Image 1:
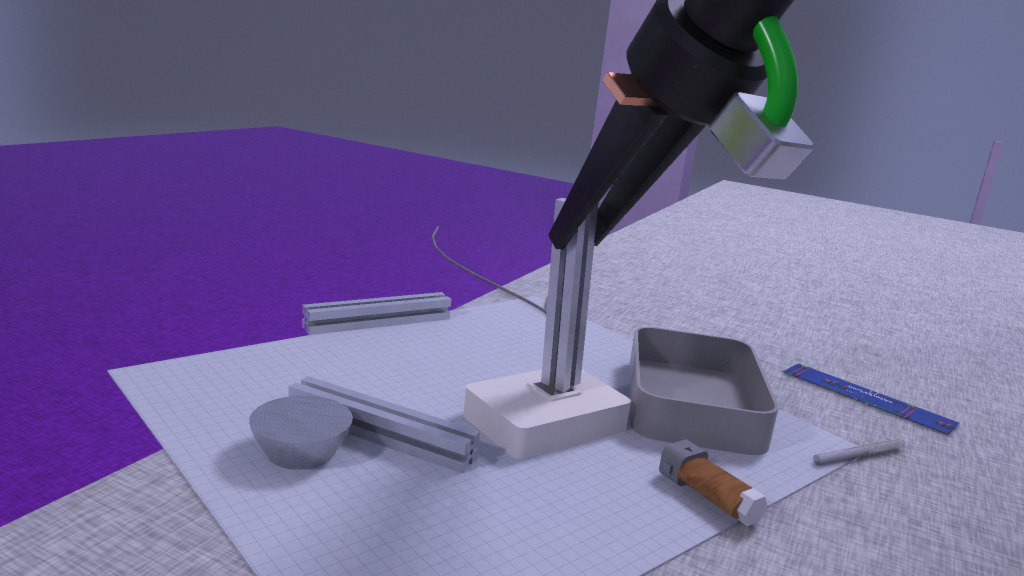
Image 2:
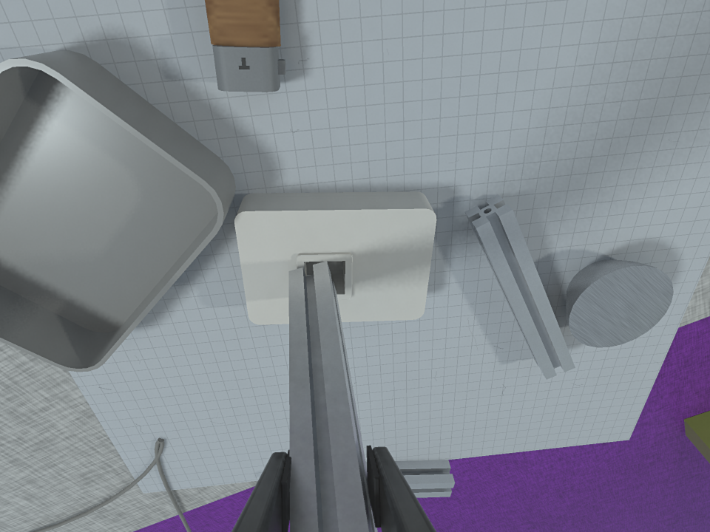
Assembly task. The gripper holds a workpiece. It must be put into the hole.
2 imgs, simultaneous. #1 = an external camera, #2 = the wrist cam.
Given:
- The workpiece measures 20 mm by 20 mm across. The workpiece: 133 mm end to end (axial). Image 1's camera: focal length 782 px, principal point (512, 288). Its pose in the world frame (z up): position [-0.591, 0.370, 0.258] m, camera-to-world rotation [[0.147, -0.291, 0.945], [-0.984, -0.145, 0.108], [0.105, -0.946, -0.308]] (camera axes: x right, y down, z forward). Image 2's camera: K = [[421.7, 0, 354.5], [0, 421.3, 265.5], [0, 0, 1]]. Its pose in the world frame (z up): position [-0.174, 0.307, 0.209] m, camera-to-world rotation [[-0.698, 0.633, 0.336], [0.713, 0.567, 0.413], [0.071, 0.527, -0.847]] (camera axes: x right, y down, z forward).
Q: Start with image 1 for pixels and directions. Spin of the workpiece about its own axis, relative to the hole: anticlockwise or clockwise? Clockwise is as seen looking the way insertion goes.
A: anticlockwise

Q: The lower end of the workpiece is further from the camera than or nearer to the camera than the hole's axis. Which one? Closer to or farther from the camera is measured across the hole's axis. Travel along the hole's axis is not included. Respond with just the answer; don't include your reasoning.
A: further

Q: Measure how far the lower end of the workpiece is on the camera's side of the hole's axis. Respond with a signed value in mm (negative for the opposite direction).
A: -5

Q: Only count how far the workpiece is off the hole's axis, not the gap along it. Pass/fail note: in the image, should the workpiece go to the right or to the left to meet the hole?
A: To the left

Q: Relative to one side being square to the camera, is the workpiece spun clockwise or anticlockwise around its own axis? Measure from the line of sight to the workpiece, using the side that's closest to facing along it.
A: clockwise

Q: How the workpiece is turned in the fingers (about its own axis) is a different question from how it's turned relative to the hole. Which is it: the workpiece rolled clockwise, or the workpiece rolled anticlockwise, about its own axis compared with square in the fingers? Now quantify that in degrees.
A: 14 degrees anticlockwise

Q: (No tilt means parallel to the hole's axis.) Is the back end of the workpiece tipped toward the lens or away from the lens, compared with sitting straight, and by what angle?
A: Toward the lens, 3°

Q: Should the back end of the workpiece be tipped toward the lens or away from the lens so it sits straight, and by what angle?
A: Away from the lens, 3°
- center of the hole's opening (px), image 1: (554, 386)
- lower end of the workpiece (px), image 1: (560, 382)
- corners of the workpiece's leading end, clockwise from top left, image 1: (540, 382), (558, 373), (580, 383), (563, 392)
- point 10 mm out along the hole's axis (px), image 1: (555, 374)
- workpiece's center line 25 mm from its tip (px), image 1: (563, 350)
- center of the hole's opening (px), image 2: (325, 278)
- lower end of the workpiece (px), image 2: (313, 281)
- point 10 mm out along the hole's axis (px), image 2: (325, 289)
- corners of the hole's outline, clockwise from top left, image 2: (304, 261), (345, 260), (345, 294), (305, 295)
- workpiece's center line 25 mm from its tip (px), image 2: (315, 310)
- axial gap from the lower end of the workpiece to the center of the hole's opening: 2 mm
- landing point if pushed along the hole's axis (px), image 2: (313, 279)
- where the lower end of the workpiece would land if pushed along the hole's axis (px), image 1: (560, 385)
